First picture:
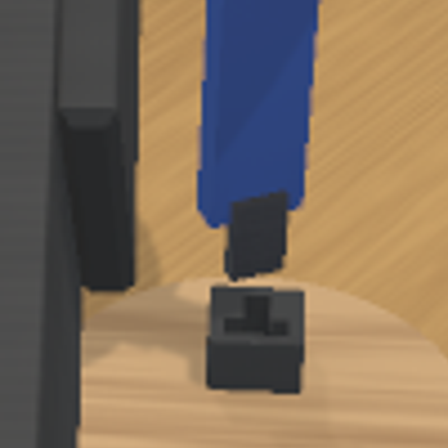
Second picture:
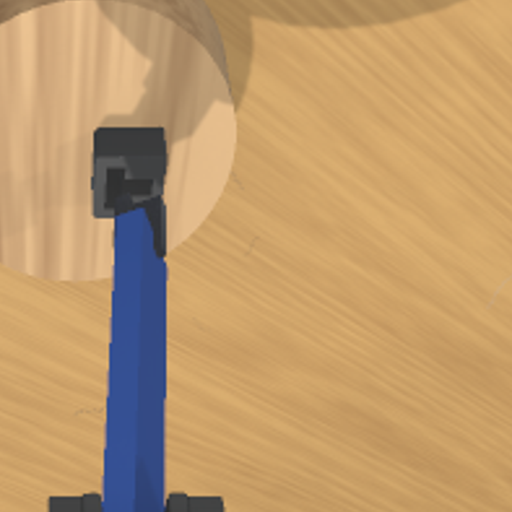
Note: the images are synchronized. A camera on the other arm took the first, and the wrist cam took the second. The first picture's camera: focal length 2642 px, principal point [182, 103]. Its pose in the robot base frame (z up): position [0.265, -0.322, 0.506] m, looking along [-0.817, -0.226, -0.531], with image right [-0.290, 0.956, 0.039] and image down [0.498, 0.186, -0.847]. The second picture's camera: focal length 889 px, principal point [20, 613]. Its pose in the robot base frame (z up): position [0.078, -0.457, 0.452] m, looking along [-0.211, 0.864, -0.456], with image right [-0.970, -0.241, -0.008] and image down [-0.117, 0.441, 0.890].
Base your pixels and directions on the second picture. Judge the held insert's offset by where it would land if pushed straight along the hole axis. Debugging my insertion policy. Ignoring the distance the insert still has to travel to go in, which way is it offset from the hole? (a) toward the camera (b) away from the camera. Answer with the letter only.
a
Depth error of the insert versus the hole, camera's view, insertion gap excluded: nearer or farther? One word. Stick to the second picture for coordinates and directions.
nearer
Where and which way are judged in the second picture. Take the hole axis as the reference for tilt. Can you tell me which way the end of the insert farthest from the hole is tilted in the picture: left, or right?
Left
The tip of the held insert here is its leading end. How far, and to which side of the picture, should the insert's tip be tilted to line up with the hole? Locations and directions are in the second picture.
4° to the left
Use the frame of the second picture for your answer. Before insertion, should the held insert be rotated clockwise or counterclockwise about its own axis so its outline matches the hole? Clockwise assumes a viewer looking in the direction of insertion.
Clockwise
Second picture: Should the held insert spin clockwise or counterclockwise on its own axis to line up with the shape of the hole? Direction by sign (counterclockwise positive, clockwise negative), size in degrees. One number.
-24
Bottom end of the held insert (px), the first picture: [246, 259]
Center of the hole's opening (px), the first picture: [257, 315]
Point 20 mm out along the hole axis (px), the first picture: [267, 159]
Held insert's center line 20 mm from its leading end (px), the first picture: [256, 109]
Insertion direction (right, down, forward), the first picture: [-0.04, 0.85, 0.53]
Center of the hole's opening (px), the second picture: [128, 188]
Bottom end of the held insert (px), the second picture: [143, 207]
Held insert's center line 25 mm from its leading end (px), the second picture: [139, 337]
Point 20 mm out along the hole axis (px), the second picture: [135, 286]
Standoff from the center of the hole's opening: 6.1 mm
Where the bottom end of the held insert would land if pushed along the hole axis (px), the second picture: [141, 178]
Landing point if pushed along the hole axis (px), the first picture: [243, 305]
